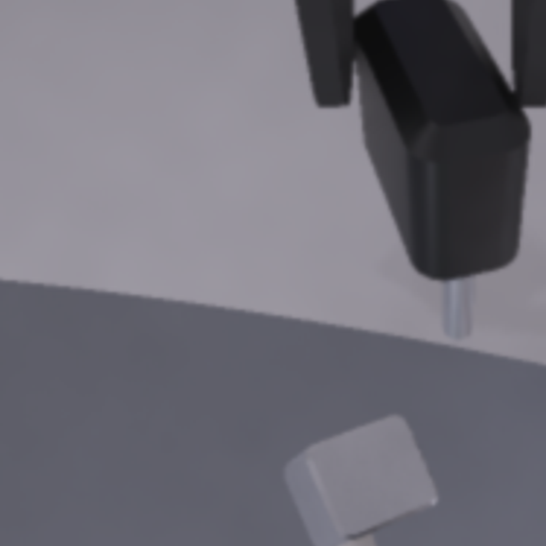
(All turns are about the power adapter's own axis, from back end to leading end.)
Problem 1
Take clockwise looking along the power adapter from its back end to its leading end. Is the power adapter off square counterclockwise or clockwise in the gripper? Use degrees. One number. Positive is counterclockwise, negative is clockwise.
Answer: 17
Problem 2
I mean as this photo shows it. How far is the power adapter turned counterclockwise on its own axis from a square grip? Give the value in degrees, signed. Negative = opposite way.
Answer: 17
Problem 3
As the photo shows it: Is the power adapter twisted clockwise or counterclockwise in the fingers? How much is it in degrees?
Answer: counterclockwise, 17°
